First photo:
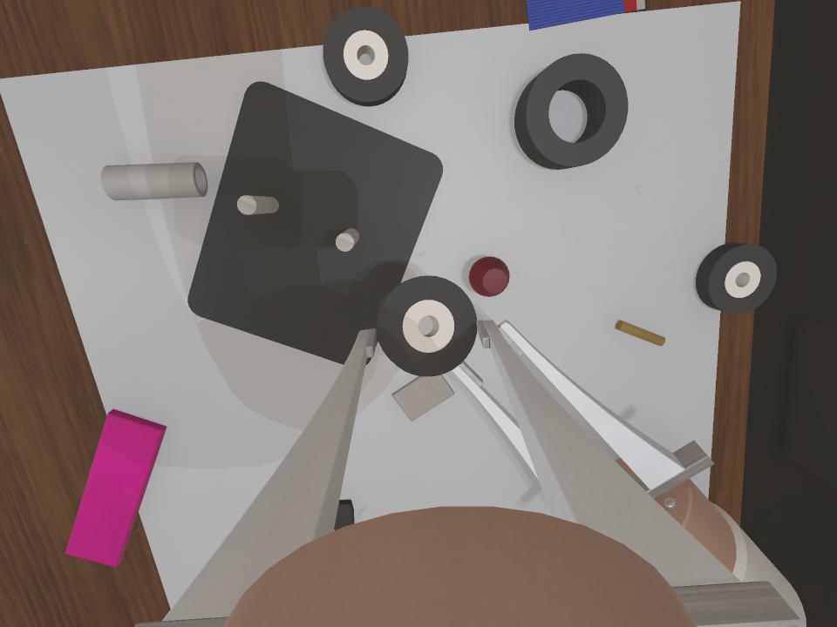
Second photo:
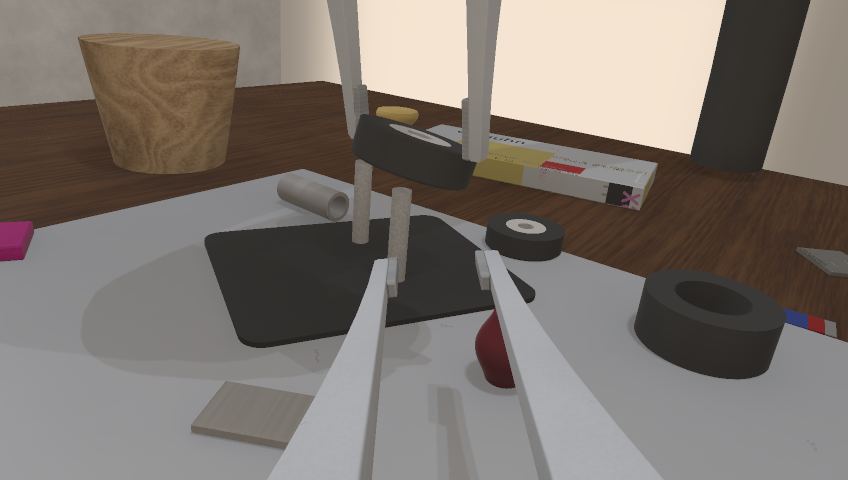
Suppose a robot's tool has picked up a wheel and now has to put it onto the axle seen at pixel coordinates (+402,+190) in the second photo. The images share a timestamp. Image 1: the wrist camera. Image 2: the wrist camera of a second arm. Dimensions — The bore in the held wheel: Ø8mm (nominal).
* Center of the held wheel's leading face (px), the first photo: (423, 325)
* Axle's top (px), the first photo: (344, 242)
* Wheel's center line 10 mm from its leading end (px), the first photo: (428, 326)
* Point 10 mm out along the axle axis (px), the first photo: (342, 244)
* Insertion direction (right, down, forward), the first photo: [-0.07, -0.25, 0.97]
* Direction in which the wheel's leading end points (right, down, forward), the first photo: [-0.18, -0.02, 0.98]
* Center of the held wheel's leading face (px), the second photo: (409, 168)
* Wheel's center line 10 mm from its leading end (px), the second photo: (419, 137)
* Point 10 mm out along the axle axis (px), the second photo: (404, 165)
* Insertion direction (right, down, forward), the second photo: [-0.09, 0.92, 0.38]
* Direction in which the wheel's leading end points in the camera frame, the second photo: [-0.32, 0.91, 0.27]
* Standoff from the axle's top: 20.9 mm
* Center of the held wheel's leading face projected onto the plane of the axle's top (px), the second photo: (404, 232)
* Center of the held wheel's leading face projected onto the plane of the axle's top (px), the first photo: (419, 312)
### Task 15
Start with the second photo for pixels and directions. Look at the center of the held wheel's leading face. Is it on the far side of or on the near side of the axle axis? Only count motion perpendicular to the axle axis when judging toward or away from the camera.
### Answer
Near side
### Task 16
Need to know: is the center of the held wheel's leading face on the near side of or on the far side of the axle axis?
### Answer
Near side
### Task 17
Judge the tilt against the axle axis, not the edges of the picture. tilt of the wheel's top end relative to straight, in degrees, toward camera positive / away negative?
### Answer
-5°
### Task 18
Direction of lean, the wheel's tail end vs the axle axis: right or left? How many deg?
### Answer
Right, 14 degrees
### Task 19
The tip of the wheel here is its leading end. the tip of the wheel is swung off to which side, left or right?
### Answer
left
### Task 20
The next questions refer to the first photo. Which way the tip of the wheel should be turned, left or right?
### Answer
It should be turned to the right.
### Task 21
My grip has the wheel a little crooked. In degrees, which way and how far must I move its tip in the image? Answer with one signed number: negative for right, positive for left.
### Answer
-6°
